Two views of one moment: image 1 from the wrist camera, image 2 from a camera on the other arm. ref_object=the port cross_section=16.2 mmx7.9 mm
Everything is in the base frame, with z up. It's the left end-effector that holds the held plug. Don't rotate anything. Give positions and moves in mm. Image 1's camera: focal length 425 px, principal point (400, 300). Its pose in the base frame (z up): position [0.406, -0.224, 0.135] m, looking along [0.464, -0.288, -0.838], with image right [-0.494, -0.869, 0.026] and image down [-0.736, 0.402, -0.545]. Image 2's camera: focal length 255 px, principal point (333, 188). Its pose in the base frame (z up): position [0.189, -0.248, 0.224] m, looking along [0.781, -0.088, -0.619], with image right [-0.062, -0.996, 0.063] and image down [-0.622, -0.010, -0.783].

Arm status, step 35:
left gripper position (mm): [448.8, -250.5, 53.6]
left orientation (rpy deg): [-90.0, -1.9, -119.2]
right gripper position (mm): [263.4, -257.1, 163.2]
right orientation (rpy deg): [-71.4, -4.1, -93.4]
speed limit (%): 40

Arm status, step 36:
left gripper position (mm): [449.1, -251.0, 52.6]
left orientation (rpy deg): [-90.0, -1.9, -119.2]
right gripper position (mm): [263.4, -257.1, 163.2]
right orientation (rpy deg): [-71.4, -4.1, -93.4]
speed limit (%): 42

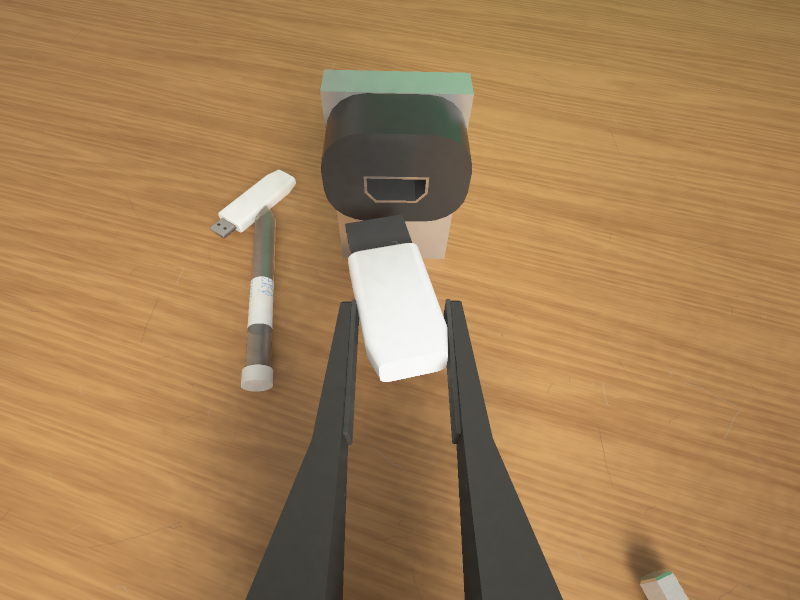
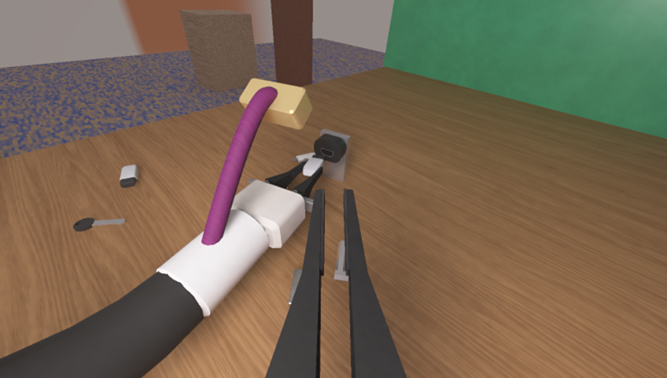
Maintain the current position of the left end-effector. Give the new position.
[449.1, -251.0, 52.6]
